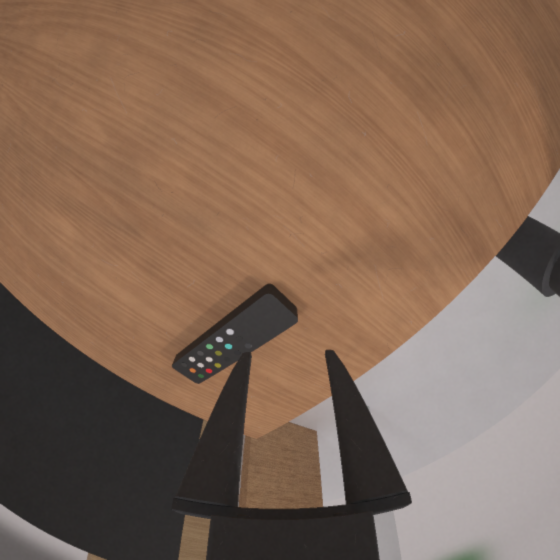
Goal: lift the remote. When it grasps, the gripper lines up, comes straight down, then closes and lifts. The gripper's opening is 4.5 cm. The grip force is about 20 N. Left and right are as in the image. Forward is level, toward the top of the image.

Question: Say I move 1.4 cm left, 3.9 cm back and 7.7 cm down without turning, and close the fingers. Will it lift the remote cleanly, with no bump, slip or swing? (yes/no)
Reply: no

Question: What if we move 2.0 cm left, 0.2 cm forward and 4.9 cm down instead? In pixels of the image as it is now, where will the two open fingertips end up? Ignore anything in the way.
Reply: (231, 304) and (289, 303)

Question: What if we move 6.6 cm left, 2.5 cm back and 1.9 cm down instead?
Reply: (172, 354) and (227, 356)

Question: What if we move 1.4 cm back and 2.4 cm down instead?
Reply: (255, 343) and (318, 342)

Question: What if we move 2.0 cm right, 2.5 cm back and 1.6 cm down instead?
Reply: (284, 362) and (345, 359)

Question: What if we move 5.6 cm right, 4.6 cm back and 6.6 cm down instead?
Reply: (321, 337) and (367, 334)

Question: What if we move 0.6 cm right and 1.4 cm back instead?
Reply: (262, 369) and (331, 366)

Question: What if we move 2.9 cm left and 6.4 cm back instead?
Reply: (221, 406) and (277, 407)

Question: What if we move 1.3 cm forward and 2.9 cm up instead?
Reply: (244, 378) and (334, 375)
